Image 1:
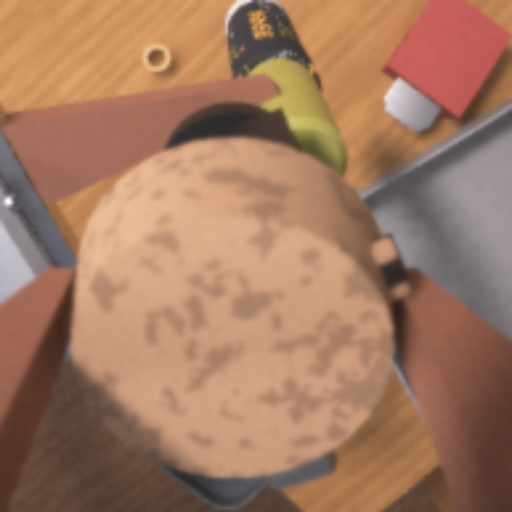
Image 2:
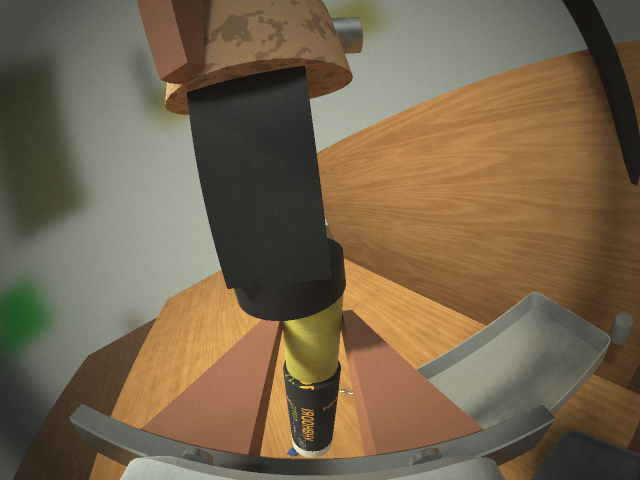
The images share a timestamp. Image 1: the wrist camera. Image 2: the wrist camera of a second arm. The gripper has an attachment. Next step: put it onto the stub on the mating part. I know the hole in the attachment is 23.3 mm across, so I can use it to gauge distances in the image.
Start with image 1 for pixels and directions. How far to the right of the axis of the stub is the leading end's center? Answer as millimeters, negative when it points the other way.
-14.7

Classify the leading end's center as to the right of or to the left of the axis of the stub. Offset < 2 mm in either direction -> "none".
Left

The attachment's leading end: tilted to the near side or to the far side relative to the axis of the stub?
Far side

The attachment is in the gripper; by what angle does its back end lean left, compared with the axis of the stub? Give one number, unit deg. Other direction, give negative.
1

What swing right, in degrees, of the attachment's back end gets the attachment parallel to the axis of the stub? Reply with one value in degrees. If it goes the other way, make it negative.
1

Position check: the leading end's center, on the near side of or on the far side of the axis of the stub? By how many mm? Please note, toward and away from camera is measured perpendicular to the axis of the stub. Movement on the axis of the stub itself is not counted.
Near side, 3.0 mm

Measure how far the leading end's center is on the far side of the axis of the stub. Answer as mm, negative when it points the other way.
-3.0
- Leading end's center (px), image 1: (232, 171)
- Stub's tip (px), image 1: (300, 166)
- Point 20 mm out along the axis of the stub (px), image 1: (314, 210)
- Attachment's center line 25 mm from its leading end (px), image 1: (232, 216)
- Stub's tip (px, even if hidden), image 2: (312, 271)
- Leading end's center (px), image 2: (291, 287)
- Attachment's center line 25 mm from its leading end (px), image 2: (275, 200)
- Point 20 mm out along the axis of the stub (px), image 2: (312, 213)
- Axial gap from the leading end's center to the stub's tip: 2.2 mm
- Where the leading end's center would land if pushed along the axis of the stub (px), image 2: (291, 294)
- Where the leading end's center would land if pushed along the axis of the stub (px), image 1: (232, 167)

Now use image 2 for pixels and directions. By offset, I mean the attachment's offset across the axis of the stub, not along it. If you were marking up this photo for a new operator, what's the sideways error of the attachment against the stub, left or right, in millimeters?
Left, 6.4 mm
